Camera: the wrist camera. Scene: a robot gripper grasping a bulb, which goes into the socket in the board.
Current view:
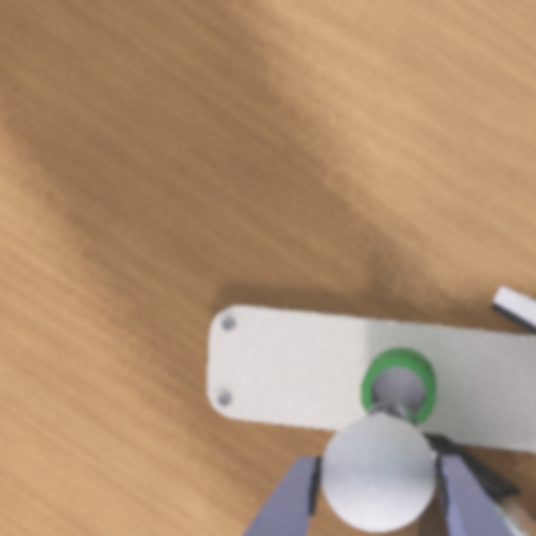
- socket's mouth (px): (397, 394)
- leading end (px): (390, 427)
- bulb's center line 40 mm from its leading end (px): (373, 493)
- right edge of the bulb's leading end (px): (418, 428)
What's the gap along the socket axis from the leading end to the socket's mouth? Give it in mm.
Hard to tell when looking along the axis: probably 28 to 52 mm. A side view would settle it.
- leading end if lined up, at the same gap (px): (390, 423)
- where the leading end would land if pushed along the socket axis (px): (397, 398)
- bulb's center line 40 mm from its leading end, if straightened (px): (376, 483)
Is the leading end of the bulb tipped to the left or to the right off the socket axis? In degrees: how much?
right, 1 deg
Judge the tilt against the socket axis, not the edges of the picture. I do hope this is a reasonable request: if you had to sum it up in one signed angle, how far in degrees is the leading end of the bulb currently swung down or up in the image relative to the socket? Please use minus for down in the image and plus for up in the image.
+3°
